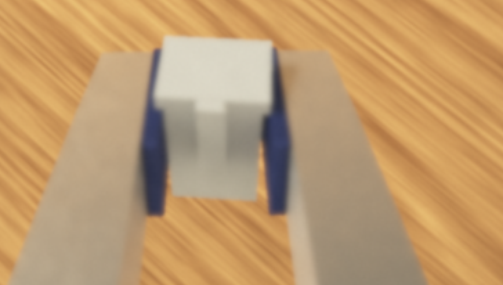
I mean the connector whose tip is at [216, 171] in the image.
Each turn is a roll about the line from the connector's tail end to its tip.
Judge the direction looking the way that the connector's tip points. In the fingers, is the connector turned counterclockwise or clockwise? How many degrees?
clockwise, 5°
